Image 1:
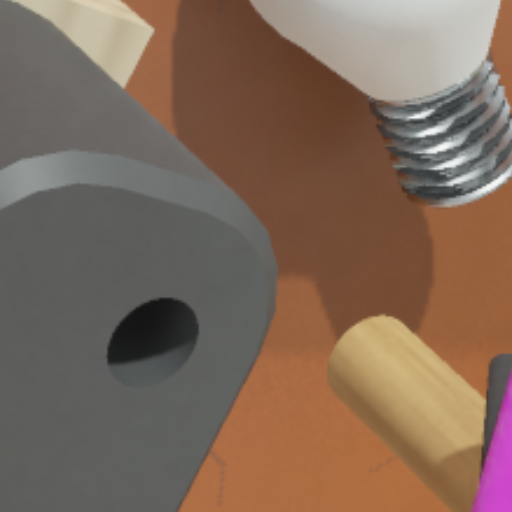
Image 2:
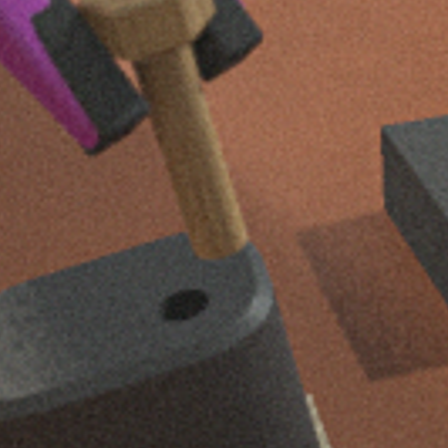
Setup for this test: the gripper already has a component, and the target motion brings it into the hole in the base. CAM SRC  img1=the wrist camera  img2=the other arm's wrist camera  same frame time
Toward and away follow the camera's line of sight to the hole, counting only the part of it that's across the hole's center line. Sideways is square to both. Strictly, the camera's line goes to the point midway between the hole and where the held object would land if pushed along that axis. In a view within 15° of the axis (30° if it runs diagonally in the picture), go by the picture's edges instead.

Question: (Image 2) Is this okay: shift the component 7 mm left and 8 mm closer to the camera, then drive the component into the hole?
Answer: Not yet. That move goes the wrong way. Move the component 7 mm left and 8 mm farther from the camera. Then slide it straight in.
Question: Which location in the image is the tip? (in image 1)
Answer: (368, 358)
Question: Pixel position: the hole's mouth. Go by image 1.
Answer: (153, 342)
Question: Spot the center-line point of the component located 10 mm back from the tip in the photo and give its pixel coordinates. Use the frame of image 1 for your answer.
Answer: (444, 431)
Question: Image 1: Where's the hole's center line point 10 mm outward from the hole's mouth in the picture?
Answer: (216, 412)
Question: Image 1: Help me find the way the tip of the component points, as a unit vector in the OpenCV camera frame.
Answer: [-0.58, -0.30, 0.76]
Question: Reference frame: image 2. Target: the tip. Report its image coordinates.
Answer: (220, 243)
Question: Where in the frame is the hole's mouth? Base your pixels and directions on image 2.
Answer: (182, 305)
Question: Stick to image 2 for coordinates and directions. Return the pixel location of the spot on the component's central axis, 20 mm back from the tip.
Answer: (173, 95)
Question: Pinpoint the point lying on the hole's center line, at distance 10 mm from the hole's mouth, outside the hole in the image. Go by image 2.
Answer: (160, 241)
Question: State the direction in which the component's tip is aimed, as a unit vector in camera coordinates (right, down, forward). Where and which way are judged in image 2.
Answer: [0.24, 0.82, 0.53]
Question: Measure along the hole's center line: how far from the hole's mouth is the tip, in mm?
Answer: 12 mm
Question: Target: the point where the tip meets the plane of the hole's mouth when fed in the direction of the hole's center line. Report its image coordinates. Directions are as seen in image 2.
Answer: (245, 323)
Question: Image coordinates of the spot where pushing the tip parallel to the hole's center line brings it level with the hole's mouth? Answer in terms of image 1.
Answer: (287, 280)
